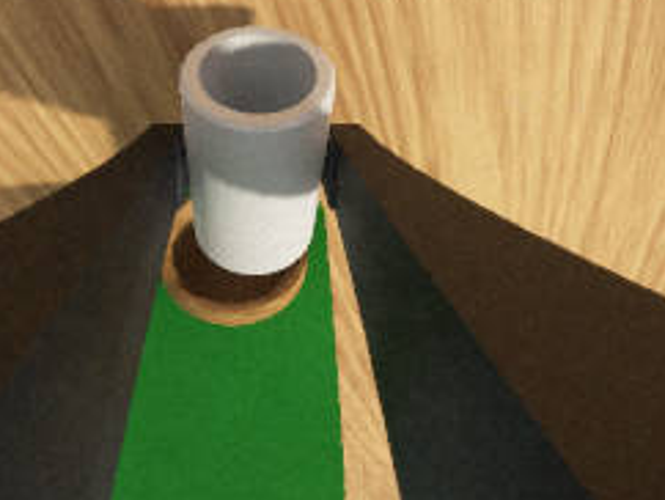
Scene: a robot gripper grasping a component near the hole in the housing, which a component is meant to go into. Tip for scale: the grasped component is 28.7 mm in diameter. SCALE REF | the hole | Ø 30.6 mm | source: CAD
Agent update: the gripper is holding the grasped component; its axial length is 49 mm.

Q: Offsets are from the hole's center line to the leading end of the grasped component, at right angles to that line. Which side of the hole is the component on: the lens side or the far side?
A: the far side
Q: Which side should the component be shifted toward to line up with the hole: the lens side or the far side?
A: the lens side
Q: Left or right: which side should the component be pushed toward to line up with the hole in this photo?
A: left
